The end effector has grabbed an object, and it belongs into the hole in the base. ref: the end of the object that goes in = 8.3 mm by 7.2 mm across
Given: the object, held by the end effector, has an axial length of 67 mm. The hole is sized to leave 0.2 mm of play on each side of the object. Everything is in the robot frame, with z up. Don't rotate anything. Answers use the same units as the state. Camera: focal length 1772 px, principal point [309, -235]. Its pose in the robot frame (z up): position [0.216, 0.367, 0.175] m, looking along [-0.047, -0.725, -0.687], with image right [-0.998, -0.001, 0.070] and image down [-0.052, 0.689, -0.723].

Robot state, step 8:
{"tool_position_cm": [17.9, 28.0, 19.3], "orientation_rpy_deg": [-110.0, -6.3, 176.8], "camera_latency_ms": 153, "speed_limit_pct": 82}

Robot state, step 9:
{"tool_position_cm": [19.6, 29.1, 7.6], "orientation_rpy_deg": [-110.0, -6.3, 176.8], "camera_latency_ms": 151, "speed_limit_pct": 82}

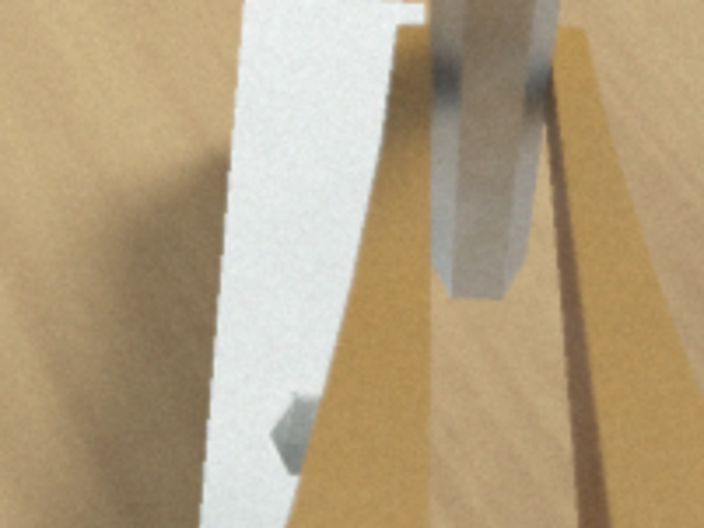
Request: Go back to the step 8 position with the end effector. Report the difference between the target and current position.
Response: [-1.7, -1.1, 11.7]
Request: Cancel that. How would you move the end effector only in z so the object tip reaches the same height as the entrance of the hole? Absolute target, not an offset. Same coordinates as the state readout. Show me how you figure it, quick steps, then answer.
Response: Now at [19.6, 29.1, 7.6]
Move by [0.0, 0.0, -3.0]
x: 19.6 + 0.0 = 19.6
y: 29.1 + 0.0 = 29.1
z: 7.6 - 3.0 = 4.6
Final answer: [19.6, 29.1, 4.6]
